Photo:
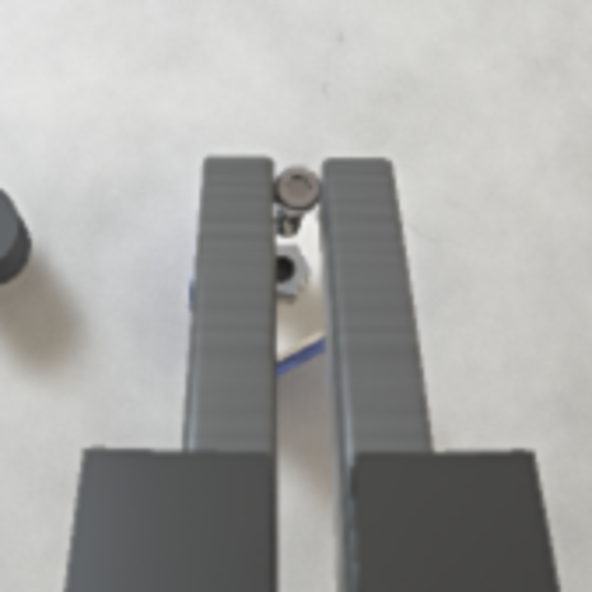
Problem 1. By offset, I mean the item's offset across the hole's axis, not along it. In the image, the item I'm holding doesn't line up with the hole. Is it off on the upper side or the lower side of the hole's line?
upper
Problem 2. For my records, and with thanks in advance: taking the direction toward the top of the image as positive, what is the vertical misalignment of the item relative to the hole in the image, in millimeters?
+2.2 mm
